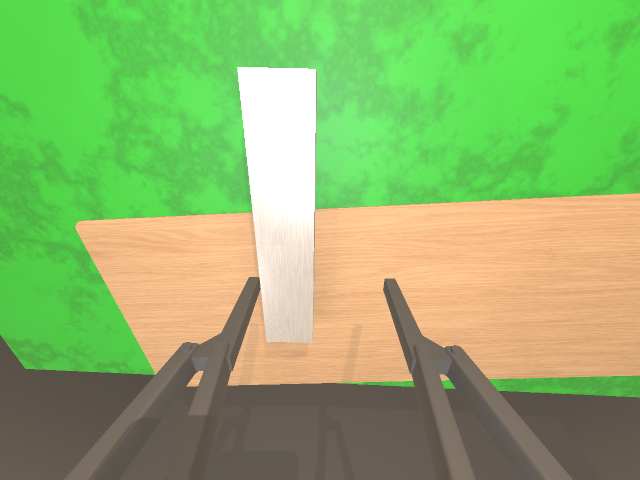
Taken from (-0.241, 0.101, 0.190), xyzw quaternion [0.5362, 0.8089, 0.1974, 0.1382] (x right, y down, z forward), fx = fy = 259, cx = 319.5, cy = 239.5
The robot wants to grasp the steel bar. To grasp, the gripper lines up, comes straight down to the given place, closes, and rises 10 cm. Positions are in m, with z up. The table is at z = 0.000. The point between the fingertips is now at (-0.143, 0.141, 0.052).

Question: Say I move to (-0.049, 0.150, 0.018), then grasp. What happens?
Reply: The fingers miss it, and close on air.

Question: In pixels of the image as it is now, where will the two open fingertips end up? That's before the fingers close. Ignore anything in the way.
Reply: (248, 337) and (335, 338)
